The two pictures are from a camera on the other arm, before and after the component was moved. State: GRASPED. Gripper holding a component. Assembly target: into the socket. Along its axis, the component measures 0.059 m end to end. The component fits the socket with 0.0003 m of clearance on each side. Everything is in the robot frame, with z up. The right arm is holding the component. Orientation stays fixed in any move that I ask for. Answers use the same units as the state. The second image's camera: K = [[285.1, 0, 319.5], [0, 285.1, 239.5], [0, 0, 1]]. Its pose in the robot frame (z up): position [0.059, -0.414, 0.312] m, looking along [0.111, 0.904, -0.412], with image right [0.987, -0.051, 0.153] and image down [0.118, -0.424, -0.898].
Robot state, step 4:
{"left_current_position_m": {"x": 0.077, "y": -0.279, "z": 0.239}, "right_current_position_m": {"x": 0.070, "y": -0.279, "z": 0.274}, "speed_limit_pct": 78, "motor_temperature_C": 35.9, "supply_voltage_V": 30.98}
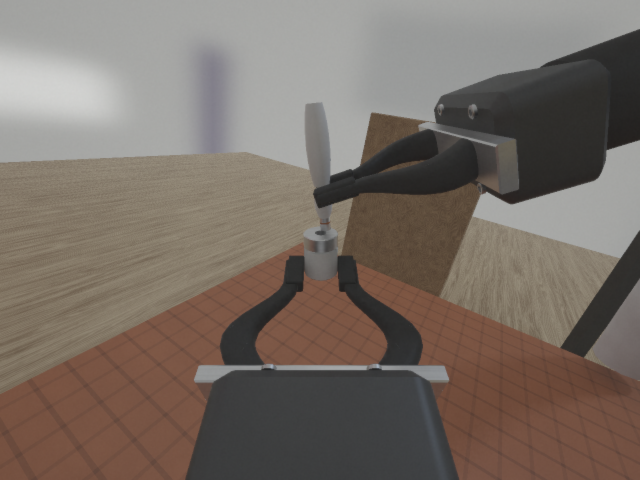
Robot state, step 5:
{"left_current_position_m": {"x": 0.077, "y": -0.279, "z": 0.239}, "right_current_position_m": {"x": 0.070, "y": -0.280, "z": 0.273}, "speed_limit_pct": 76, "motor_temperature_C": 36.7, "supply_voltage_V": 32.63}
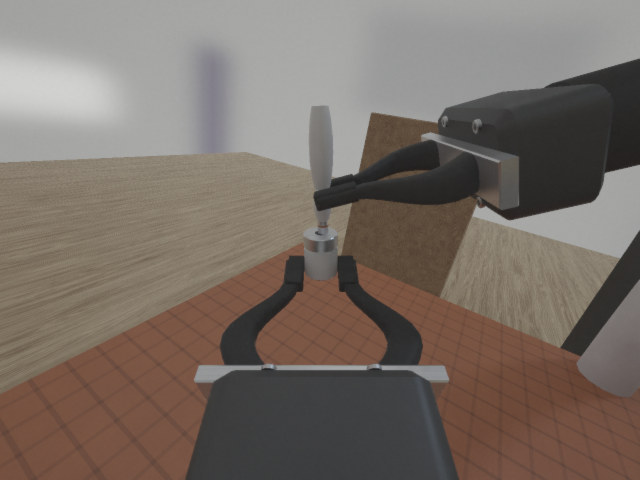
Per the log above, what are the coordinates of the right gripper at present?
{"x": 0.070, "y": -0.280, "z": 0.273}
